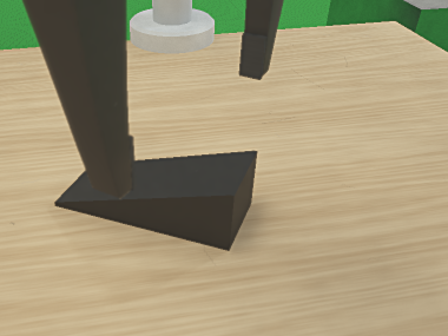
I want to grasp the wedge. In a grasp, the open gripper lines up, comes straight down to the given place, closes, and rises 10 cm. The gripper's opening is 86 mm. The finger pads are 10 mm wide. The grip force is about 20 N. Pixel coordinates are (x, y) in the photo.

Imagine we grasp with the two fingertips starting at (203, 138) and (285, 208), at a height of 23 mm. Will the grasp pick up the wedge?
No
